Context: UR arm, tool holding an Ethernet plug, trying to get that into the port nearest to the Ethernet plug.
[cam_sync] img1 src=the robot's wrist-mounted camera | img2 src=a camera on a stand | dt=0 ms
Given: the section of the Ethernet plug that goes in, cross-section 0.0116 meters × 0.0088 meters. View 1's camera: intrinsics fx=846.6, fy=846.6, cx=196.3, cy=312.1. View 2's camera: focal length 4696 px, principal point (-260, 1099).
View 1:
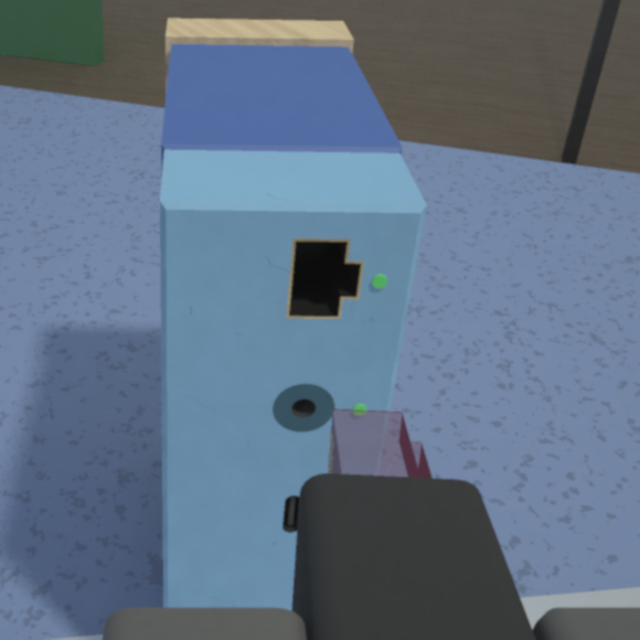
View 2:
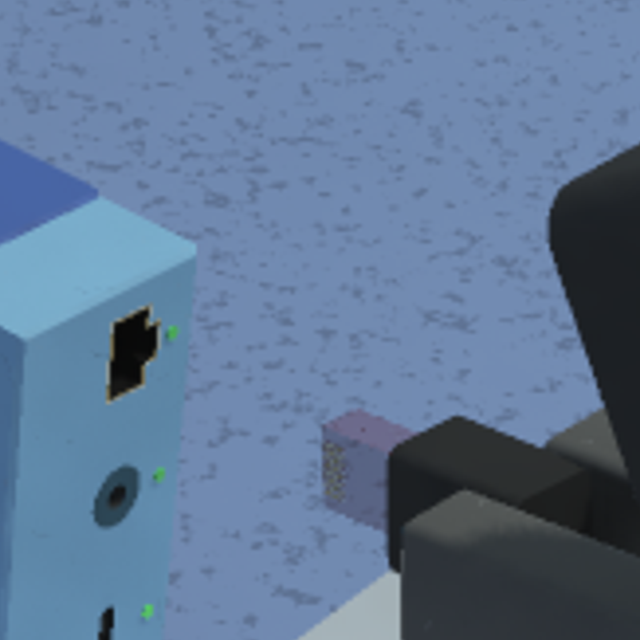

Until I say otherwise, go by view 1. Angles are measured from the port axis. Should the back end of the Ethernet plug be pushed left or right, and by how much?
Right, 2°

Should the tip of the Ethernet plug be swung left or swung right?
It should be swung left.

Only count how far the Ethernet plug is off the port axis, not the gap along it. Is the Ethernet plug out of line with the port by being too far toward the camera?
Yes

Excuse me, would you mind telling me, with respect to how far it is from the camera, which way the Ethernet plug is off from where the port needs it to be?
Too near the camera

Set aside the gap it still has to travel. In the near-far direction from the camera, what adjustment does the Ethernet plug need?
Move it farther from the camera.

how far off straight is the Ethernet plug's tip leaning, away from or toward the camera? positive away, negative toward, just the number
+9°

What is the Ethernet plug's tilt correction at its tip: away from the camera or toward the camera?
The tip needs 9° toward the camera.

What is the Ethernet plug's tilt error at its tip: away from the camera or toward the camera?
The tip is off by 9° away from the camera.
